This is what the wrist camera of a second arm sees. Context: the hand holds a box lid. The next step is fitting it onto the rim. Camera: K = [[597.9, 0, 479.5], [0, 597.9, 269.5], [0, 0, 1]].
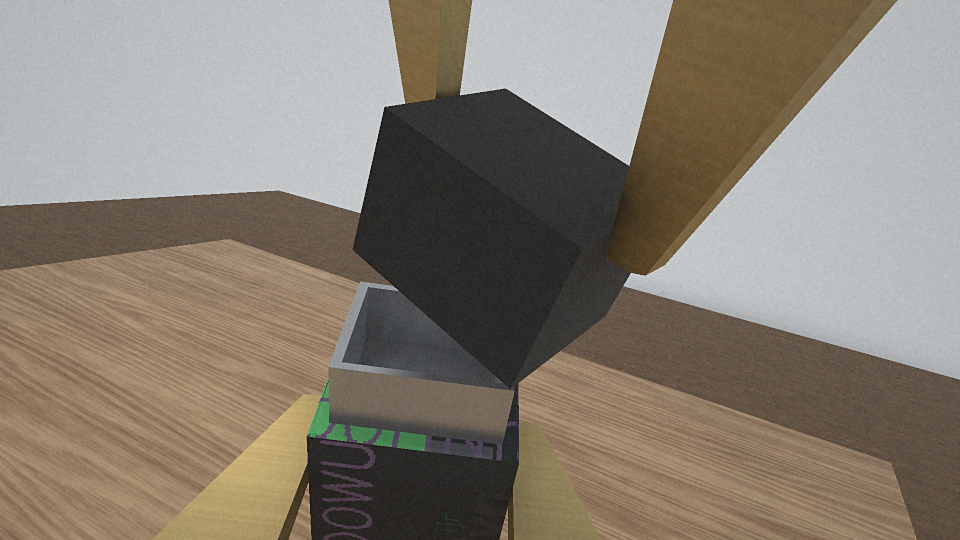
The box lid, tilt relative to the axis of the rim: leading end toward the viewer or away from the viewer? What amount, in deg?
3° away
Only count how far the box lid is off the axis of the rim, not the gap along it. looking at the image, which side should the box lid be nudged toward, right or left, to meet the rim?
left
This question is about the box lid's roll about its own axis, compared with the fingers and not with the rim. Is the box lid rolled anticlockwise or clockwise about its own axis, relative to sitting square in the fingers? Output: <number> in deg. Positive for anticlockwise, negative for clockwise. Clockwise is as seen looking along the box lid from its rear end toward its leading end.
8
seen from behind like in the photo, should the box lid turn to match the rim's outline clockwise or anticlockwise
anticlockwise
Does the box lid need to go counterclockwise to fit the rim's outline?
Yes
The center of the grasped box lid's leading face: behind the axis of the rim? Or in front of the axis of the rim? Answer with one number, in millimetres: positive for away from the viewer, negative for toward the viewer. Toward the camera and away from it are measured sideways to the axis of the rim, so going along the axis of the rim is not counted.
-3
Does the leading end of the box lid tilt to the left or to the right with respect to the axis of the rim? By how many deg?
10° left
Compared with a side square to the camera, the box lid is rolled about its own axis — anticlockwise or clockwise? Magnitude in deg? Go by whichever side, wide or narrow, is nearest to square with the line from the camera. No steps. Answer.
27° clockwise
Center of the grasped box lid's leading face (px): (482, 285)
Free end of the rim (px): (430, 331)
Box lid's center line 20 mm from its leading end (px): (516, 203)
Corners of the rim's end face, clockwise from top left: (360, 281), (514, 302), (514, 390), (328, 366)
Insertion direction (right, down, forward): [-0.13, 0.82, 0.56]
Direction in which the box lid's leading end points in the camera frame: [-0.30, 0.76, 0.58]
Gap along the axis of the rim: 16 mm
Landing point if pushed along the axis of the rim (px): (472, 346)
